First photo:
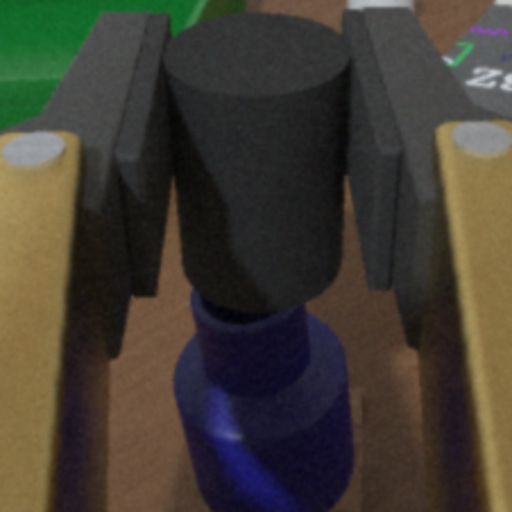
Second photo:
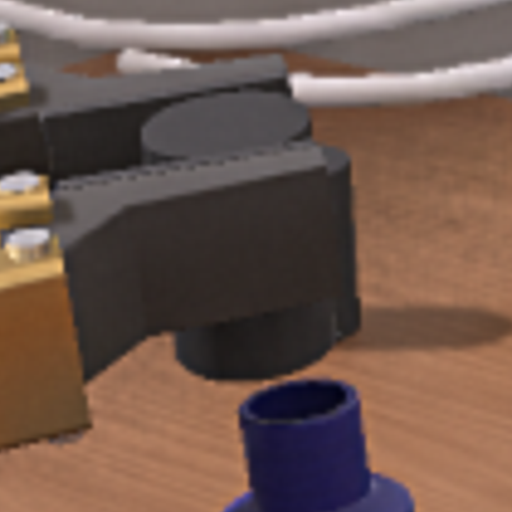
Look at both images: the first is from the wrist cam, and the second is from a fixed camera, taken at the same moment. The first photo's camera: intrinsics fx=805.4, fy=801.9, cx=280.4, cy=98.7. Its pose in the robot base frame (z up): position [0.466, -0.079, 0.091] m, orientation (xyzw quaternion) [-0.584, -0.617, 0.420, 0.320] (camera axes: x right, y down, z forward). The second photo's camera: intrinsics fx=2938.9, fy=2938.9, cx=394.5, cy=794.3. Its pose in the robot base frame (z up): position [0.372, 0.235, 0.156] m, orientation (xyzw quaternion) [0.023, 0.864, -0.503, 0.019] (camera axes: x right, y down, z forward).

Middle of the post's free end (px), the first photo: (246, 289)
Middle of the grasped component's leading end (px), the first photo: (262, 256)
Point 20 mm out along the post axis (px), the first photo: (225, 166)
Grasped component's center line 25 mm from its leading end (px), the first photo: (257, 74)
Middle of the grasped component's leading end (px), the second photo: (256, 346)
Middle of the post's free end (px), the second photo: (297, 401)
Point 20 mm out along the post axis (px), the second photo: (273, 244)
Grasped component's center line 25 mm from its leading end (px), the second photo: (228, 148)
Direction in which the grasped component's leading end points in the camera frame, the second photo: [0.10, 0.81, 0.57]
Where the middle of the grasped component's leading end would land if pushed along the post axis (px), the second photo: (268, 416)
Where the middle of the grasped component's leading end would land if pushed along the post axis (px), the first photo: (270, 309)
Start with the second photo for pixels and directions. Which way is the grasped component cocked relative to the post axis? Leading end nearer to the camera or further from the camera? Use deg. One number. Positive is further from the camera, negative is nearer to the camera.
5
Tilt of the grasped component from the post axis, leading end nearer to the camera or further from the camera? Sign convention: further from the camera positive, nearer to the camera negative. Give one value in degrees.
5
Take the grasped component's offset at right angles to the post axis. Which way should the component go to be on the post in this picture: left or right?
right
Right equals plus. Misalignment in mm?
-3.8 mm
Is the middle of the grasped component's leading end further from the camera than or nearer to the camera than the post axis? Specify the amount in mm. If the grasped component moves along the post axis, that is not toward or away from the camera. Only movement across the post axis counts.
Nearer, 3.4 mm
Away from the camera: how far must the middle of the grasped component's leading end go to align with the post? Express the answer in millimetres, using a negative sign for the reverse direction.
3.4
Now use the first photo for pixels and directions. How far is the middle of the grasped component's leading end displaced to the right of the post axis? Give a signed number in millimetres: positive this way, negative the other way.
2.7
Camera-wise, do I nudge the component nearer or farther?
farther
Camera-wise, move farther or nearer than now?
Farther
